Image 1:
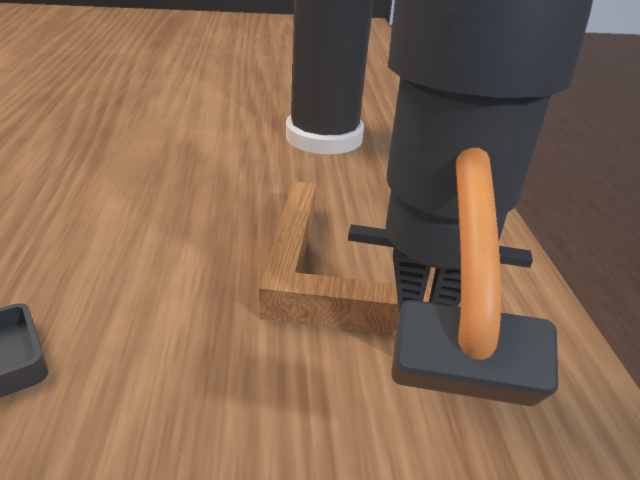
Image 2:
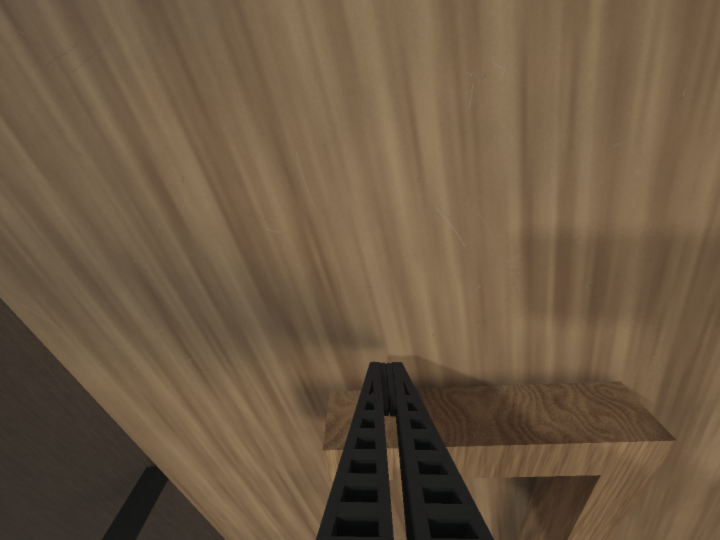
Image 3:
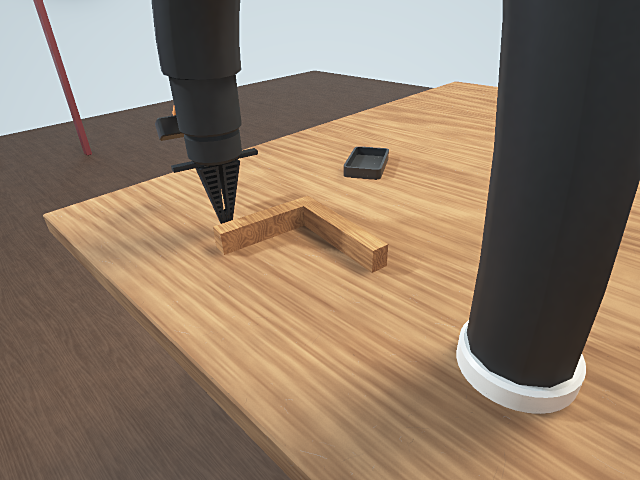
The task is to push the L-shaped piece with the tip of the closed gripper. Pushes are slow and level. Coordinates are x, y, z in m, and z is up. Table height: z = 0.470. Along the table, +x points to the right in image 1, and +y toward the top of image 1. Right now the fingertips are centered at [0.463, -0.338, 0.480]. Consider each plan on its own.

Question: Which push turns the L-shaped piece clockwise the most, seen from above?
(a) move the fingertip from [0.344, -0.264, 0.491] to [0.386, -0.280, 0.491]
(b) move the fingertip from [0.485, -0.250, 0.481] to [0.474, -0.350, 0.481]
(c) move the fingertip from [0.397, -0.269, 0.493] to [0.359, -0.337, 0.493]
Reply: (b)

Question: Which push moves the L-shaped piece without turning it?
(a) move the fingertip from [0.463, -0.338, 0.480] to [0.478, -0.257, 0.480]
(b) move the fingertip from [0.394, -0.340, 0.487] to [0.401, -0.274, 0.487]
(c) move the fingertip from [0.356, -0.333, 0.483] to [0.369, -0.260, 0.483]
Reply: (b)

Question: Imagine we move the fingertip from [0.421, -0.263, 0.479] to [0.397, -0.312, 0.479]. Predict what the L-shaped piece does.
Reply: It slides, and turns clockwise by about 10° (seen from above).

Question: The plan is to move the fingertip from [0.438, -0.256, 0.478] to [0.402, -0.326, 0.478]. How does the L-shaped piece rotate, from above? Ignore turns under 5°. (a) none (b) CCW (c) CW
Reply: c

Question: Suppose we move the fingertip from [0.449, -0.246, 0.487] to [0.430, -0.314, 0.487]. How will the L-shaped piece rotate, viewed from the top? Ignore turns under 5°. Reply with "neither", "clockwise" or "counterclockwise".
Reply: clockwise

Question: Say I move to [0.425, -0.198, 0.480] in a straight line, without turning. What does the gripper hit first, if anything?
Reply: The L-shaped piece
